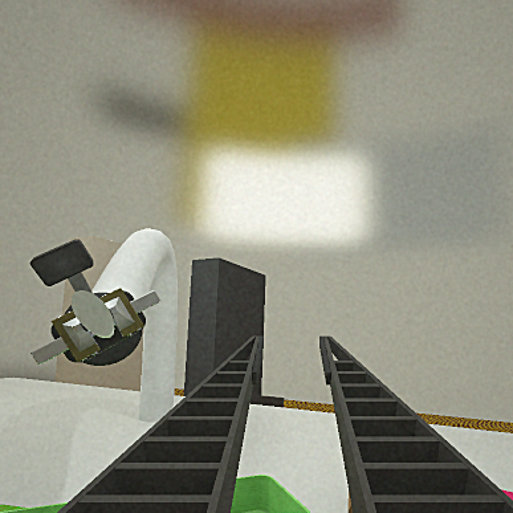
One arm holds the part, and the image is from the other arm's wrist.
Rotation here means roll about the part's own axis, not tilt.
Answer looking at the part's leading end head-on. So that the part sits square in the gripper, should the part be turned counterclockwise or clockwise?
Clockwise

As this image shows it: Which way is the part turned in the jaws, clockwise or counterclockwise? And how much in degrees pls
Counterclockwise, 5 degrees

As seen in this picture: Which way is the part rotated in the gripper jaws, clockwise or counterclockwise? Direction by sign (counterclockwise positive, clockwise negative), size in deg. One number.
5

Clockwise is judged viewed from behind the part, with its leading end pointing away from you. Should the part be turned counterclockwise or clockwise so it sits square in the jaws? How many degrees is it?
Counterclockwise, 5 degrees
